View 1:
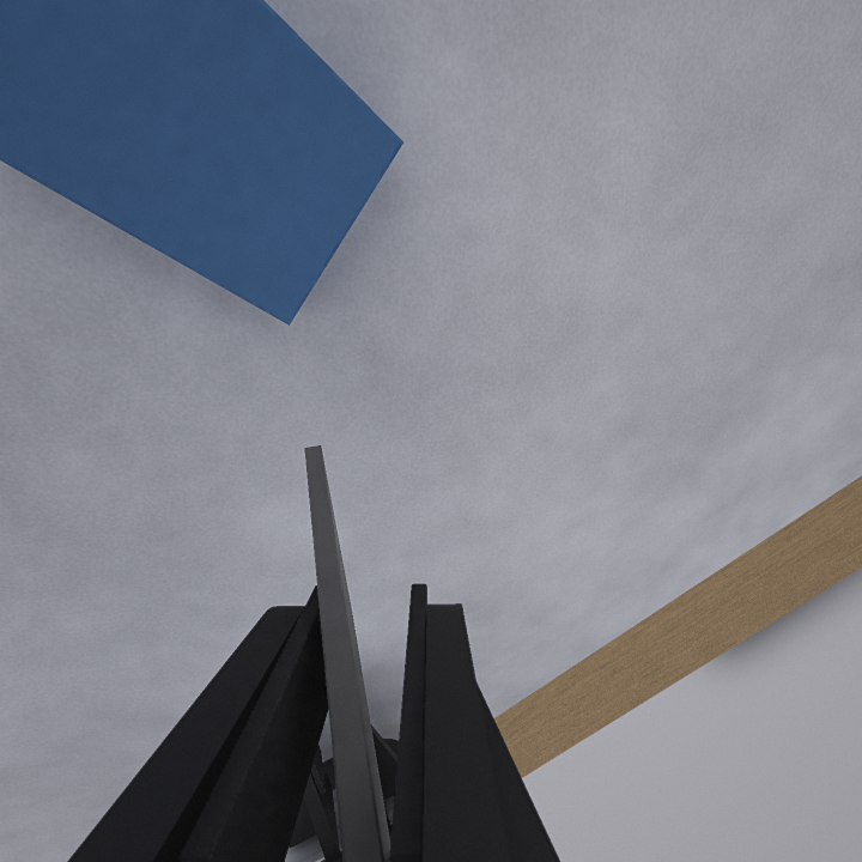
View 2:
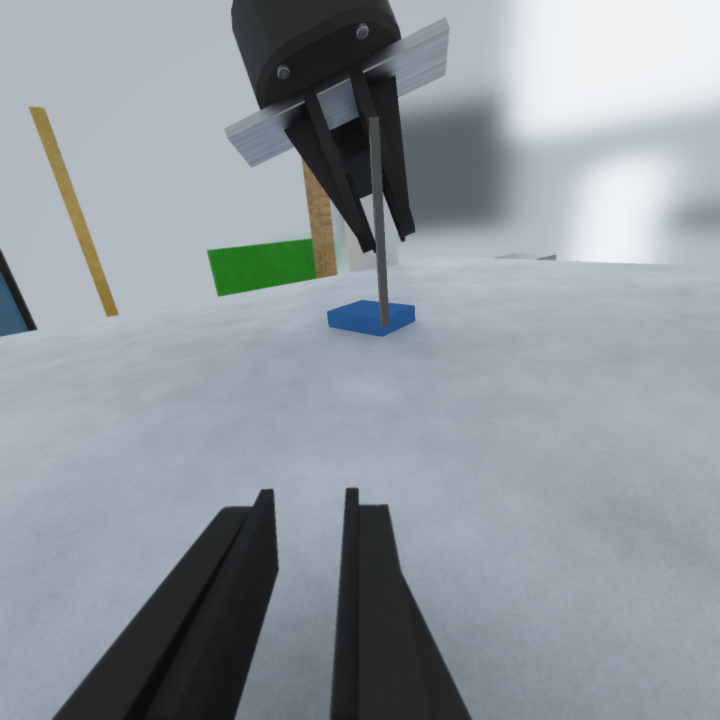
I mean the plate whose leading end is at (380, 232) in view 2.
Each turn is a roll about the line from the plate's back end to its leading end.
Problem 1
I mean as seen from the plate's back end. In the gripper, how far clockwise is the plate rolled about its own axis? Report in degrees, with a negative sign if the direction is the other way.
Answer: -17

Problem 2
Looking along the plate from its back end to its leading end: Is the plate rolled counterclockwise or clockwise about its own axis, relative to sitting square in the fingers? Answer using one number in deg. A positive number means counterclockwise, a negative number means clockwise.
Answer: +17
